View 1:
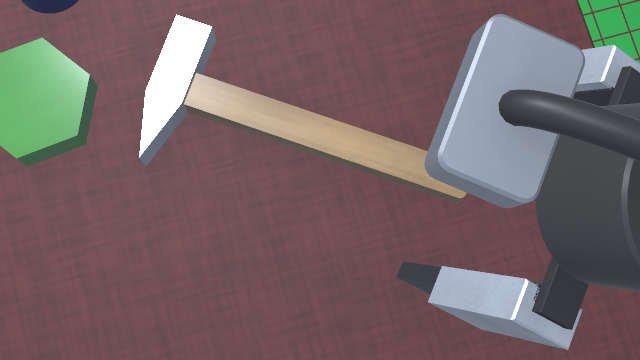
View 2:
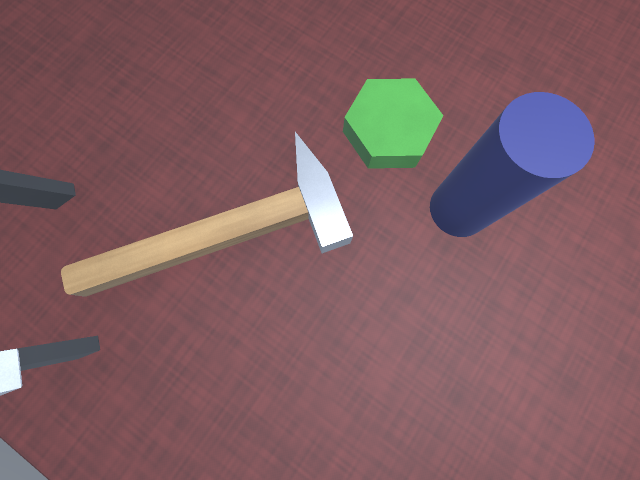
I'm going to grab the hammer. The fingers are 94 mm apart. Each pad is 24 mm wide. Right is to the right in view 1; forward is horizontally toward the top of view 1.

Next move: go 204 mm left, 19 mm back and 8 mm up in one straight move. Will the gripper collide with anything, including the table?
Yes.
